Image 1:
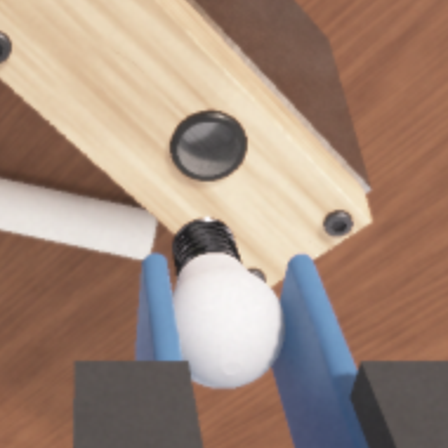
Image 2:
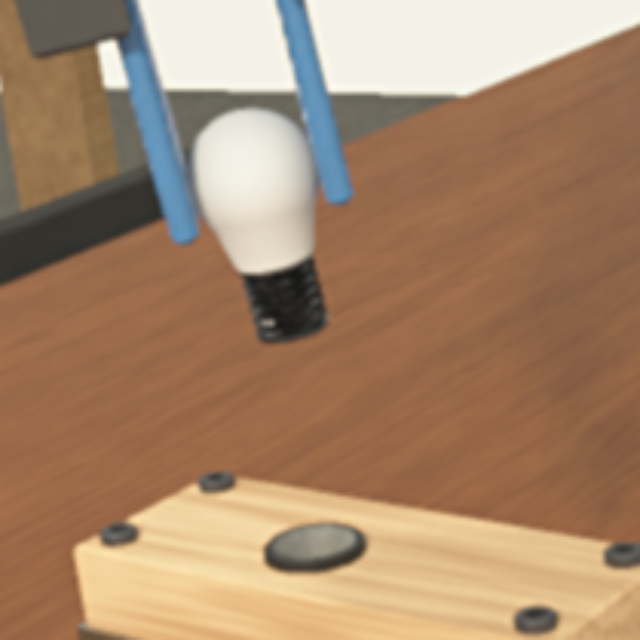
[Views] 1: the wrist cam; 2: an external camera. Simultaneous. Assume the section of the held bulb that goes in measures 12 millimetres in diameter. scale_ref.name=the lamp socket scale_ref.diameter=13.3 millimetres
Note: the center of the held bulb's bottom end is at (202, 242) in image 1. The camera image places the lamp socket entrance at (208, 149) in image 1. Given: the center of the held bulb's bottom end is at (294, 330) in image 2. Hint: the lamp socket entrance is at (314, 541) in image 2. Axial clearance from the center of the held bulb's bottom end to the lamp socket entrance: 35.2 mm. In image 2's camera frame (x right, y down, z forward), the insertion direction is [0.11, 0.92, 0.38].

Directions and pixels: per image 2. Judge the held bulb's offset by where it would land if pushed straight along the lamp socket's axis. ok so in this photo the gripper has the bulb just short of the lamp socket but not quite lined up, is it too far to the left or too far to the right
too far to the right

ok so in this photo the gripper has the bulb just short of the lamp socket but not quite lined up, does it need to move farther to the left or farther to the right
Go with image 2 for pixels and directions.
farther to the left

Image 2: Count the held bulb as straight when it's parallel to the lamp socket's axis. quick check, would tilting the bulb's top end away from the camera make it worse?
no

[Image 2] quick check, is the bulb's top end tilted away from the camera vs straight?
no
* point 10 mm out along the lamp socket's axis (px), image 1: (208, 173)
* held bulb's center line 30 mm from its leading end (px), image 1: (227, 348)
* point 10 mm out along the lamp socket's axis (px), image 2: (306, 483)
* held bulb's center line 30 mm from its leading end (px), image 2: (244, 143)
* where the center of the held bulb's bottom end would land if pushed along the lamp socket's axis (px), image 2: (321, 540)
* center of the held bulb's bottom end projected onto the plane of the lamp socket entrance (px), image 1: (202, 148)
